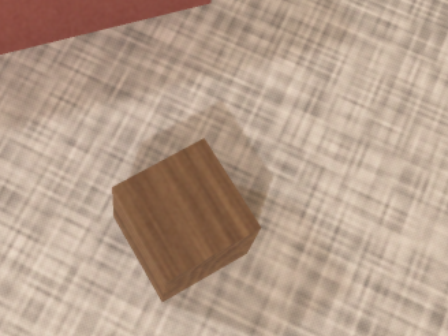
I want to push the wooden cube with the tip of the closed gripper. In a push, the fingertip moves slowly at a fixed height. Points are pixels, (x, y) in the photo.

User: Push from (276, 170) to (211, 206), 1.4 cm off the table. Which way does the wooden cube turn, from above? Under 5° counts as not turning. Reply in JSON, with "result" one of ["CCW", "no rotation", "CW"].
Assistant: {"result": "no rotation"}
